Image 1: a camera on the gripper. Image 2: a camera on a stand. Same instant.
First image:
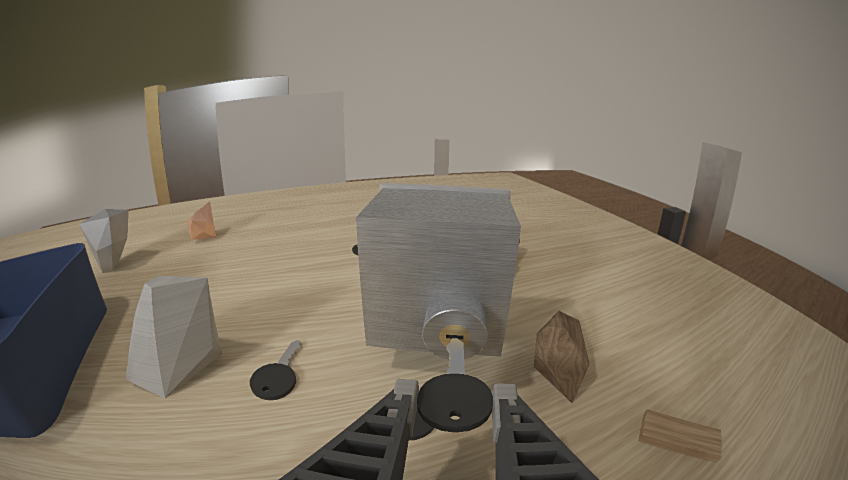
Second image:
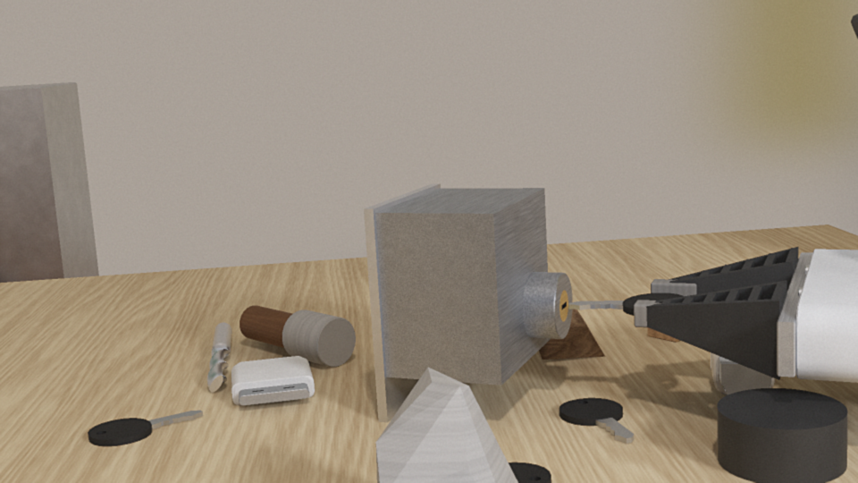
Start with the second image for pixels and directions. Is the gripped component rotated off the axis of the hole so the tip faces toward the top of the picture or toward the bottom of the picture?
down
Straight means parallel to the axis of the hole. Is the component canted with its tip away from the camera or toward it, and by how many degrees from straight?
Tip toward the camera, 2°
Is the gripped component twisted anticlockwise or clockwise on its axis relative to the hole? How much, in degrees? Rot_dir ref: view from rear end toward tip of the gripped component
anticlockwise, 2°
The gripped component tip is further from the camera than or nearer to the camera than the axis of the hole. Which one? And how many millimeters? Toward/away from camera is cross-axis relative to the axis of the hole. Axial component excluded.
0.0 mm
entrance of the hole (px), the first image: (454, 337)
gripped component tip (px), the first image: (454, 340)
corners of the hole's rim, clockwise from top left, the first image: (446, 334), (463, 335), (463, 339), (445, 338)
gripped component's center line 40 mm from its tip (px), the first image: (455, 411)
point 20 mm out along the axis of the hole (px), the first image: (452, 369)
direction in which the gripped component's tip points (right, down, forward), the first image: [0.07, -0.34, 0.94]
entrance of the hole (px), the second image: (563, 305)
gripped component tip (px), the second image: (569, 305)
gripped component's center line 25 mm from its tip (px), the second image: (629, 304)
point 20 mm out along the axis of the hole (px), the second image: (610, 307)
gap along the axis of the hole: 2.4 mm
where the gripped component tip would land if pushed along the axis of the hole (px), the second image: (563, 305)
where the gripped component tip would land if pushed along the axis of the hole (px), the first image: (454, 336)
